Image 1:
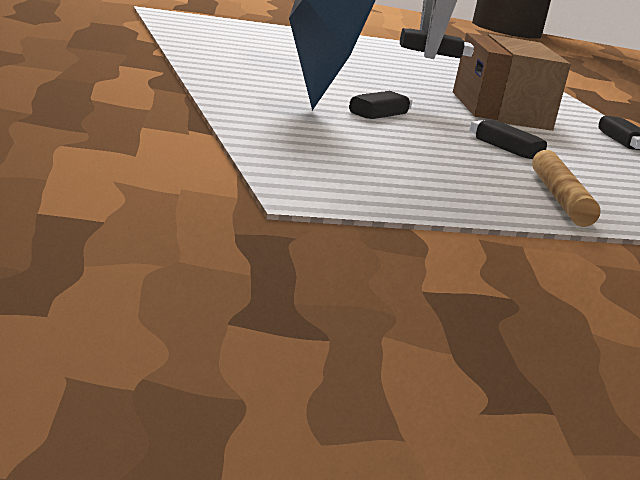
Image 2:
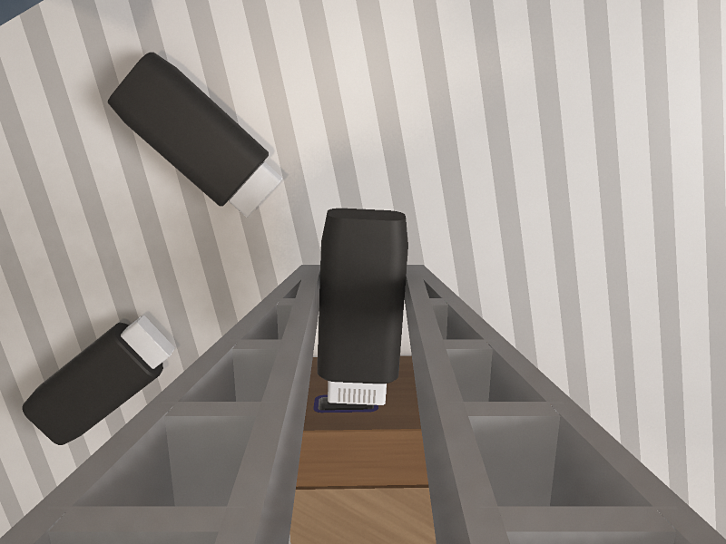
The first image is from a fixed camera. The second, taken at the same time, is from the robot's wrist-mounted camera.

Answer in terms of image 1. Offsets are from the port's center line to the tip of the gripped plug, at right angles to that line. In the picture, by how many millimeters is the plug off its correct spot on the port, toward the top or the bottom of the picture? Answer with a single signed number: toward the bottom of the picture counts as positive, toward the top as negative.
-10 mm

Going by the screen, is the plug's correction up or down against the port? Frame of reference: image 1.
The correction is down on the screen.

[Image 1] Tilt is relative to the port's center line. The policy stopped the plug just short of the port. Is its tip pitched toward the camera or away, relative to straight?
Its tip is pitched toward the camera.

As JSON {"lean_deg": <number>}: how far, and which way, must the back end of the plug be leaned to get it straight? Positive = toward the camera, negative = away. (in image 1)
{"lean_deg": 4}

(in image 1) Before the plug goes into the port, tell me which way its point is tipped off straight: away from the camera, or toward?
Toward
